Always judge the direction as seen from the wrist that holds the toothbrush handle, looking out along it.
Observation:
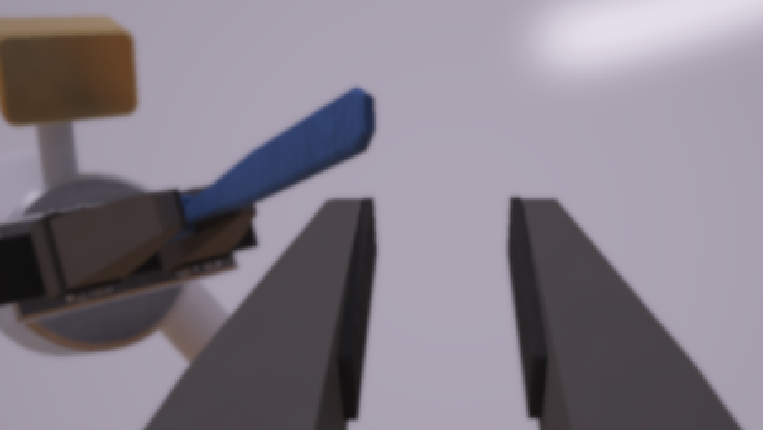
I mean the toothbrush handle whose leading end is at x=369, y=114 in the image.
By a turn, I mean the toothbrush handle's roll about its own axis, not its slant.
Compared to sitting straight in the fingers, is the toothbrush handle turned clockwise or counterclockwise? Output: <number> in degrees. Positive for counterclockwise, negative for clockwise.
15
